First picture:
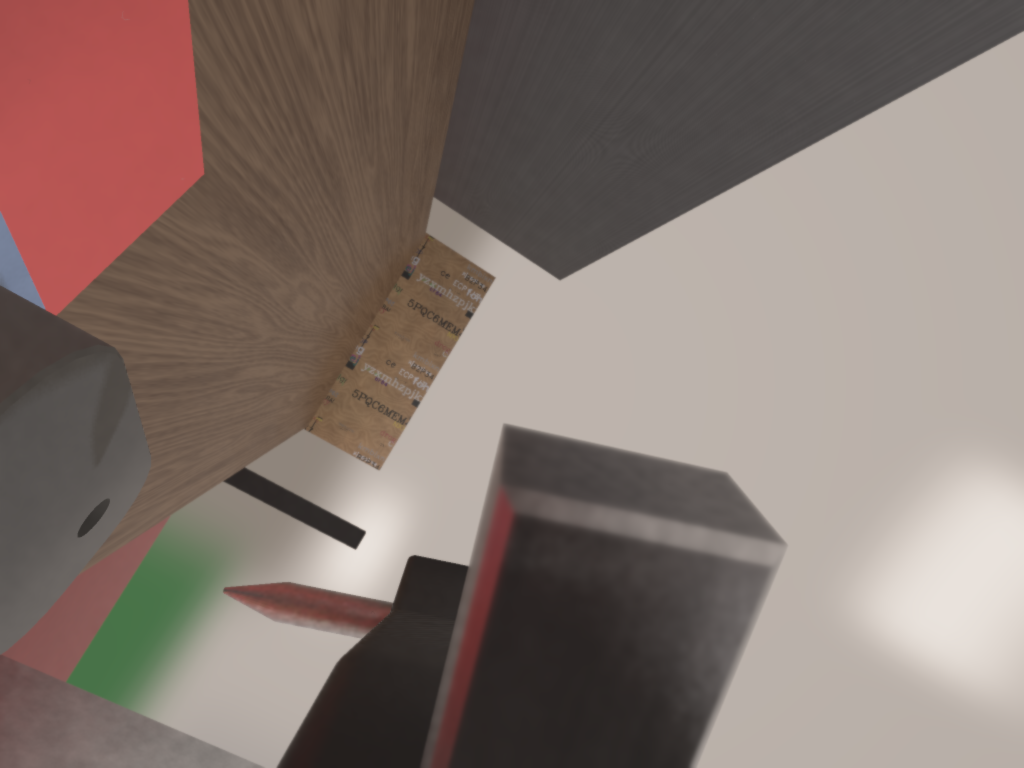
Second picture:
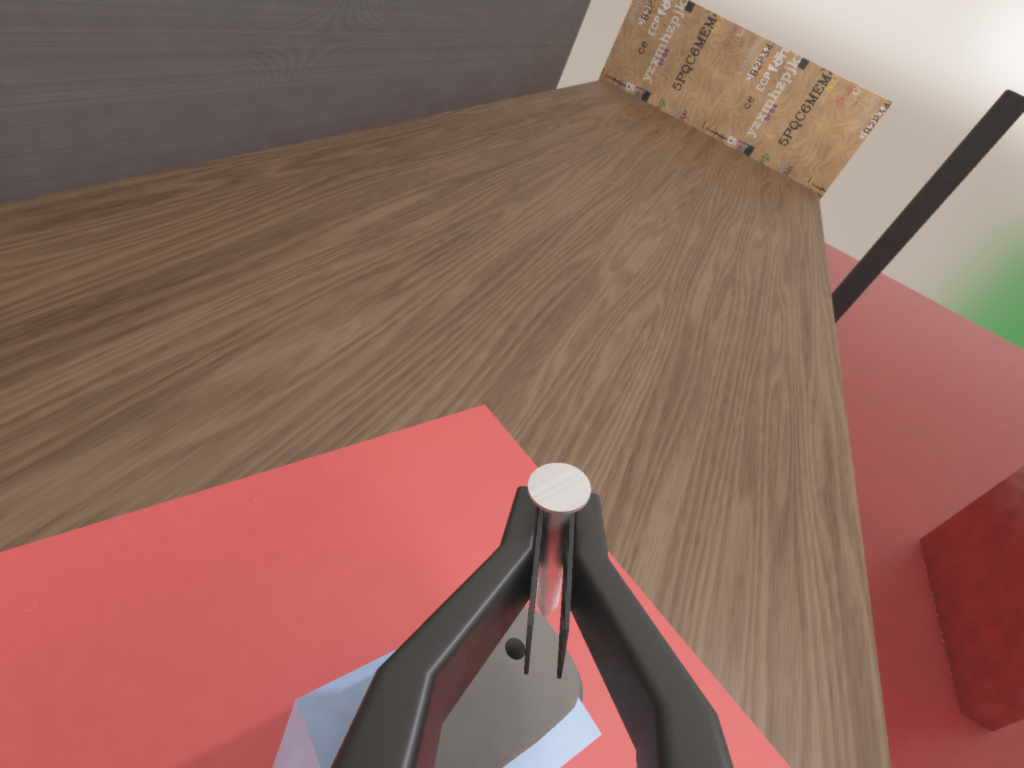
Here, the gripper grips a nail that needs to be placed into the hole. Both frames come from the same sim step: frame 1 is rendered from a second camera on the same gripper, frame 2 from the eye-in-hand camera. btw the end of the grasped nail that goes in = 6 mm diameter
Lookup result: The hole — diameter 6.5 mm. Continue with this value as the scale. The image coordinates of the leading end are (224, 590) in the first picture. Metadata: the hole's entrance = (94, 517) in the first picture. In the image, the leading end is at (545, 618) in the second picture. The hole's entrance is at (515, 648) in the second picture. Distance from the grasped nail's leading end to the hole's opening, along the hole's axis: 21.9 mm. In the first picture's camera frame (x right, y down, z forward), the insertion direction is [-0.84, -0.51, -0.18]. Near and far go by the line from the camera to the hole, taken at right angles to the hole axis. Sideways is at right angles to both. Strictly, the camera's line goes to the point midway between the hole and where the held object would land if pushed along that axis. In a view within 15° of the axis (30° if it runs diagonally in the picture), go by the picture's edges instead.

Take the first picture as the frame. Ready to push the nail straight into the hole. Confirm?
Not yet. Swing the nail's tail end 13 deg toward the bottom of the picture and 15 deg to the far side, pivoting on its leading end. Move the nail 1 mm toward the top of the picture and 1 mm to the far side. Then slide it straight in.
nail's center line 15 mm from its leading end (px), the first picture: (319, 609)
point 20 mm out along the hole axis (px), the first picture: (217, 577)
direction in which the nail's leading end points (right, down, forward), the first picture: [-0.97, -0.22, -0.06]
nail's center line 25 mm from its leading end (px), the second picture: (550, 566)
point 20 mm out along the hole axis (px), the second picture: (541, 616)
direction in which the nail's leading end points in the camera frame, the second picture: [-0.02, 0.77, 0.64]
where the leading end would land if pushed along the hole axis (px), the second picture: (516, 653)
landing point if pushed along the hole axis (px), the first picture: (87, 524)
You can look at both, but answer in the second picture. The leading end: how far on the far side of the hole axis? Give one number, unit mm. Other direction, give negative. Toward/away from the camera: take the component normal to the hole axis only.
-1
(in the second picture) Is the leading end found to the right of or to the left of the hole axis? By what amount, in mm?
right, 1 mm
